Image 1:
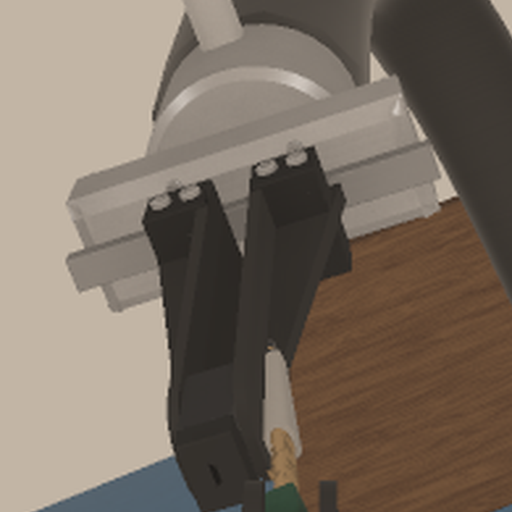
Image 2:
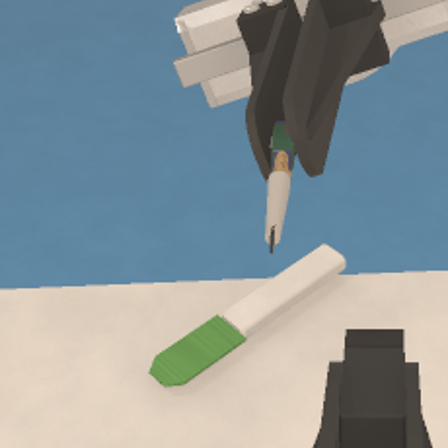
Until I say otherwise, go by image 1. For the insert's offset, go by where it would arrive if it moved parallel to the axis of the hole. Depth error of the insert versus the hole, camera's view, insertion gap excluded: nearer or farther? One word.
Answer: nearer

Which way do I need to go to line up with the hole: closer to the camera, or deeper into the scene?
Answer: Deeper into the scene.

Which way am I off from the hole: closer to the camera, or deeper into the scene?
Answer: Closer to the camera.

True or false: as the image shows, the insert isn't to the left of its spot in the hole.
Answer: True

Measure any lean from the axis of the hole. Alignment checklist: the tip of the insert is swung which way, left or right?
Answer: left

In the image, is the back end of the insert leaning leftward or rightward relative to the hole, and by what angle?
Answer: Rightward, 4°

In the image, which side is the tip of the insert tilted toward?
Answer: Left
